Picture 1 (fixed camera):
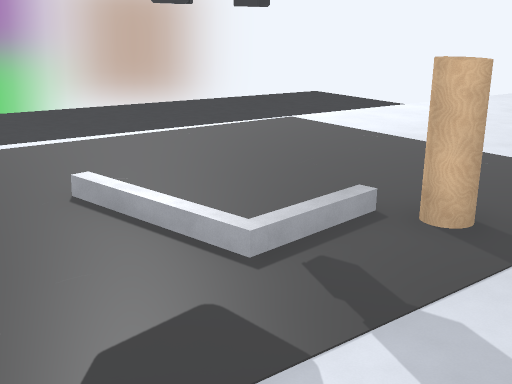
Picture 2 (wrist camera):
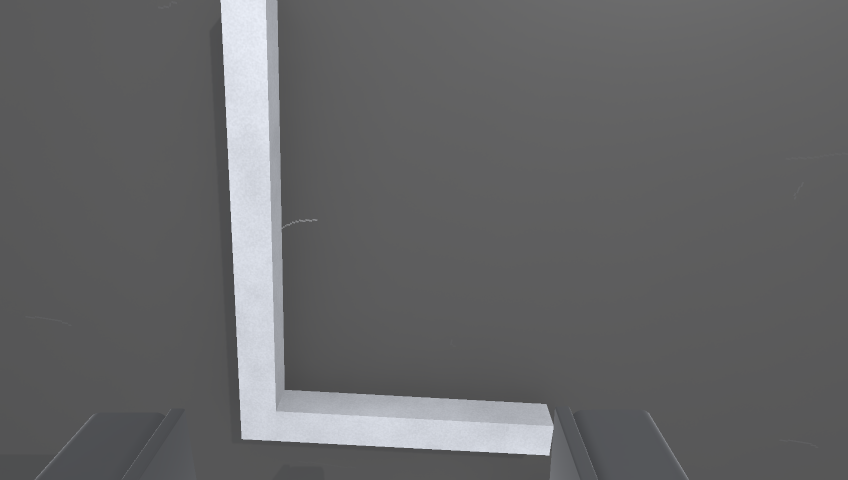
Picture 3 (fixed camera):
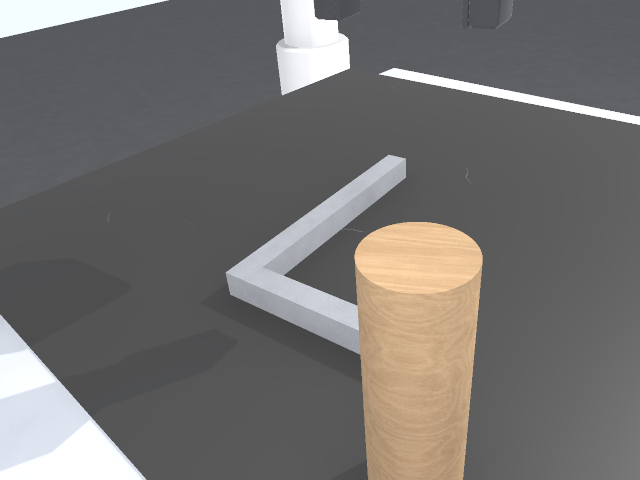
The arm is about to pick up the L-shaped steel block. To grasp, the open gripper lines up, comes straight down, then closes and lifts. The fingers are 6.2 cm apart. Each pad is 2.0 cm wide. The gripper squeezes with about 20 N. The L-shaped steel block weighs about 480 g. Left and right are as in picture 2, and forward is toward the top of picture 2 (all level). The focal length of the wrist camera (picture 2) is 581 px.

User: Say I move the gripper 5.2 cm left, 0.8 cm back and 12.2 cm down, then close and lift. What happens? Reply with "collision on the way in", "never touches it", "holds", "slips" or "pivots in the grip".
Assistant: holds

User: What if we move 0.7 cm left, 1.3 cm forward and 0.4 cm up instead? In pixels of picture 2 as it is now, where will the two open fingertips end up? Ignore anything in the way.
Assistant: (128, 406) and (514, 403)

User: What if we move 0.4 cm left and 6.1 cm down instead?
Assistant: (264, 306) and (491, 304)

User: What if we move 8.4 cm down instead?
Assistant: (296, 275) and (495, 273)

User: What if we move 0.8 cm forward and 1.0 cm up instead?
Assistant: (163, 457) and (567, 455)

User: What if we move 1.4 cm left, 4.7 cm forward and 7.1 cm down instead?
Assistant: (219, 127) and (455, 124)

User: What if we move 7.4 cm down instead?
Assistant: (288, 288) and (499, 286)
